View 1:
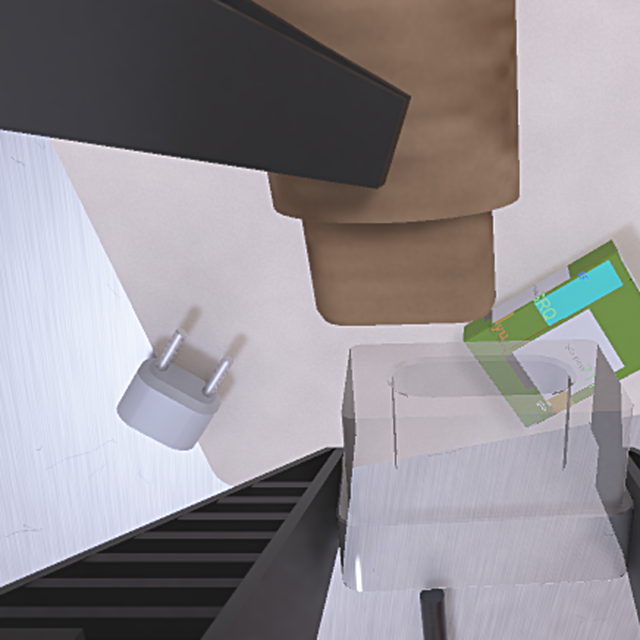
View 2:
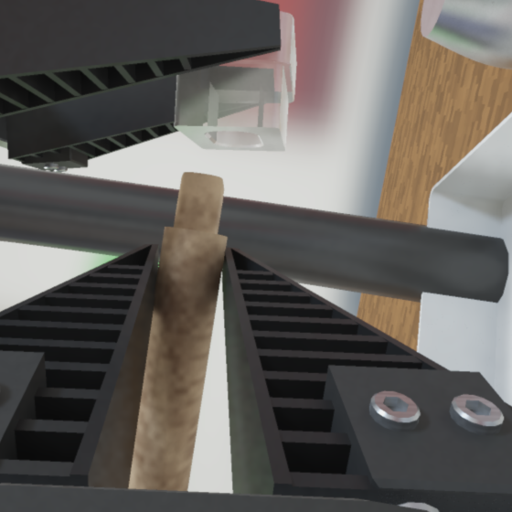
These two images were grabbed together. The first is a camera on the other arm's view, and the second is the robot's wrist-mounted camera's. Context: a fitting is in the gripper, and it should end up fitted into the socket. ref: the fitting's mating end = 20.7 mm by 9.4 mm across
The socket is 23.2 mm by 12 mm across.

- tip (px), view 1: (407, 308)
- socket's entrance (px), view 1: (481, 374)
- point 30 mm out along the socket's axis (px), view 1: (484, 128)
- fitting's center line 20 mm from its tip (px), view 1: (389, 129)
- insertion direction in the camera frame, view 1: [-0.01, 0.88, 0.47]
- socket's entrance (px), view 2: (235, 140)
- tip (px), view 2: (204, 179)
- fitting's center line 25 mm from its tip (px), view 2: (188, 284)
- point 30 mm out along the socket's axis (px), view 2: (228, 259)
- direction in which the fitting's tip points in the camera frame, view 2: [0.16, -0.99, 0.02]
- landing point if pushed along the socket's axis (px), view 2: (207, 132)
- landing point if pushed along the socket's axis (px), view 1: (410, 394)

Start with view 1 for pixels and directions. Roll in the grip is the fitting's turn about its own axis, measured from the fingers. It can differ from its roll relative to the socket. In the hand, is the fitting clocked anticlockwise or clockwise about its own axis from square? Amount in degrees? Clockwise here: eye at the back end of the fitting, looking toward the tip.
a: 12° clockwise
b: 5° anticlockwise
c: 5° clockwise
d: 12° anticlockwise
b

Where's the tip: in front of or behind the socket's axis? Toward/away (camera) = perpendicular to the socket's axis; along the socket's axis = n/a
in front

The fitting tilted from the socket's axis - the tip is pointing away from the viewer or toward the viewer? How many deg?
away, 5°

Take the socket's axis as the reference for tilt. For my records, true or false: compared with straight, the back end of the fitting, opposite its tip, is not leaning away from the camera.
True

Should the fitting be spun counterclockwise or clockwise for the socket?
Counterclockwise

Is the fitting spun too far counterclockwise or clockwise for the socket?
Clockwise

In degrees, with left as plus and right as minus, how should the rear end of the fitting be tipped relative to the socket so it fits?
-3°
